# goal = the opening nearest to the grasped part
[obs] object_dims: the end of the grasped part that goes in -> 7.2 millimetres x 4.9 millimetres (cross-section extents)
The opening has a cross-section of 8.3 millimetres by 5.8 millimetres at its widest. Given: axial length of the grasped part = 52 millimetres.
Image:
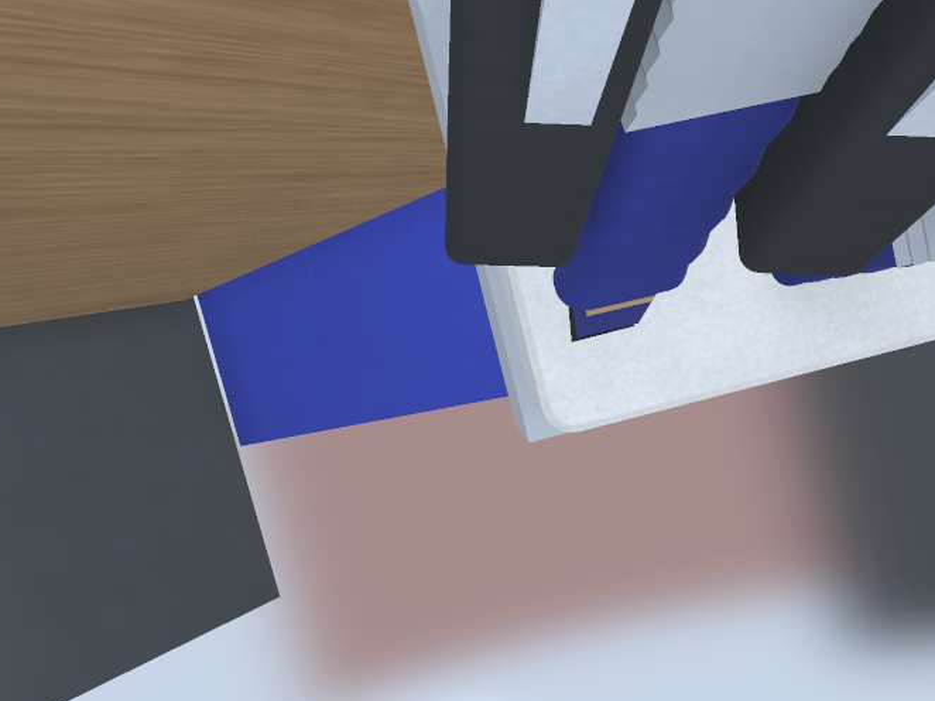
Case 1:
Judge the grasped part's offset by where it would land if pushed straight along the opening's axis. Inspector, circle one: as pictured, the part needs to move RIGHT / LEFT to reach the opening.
Right
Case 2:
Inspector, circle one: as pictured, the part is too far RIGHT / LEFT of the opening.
Left
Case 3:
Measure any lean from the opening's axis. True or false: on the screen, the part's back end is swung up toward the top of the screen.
True
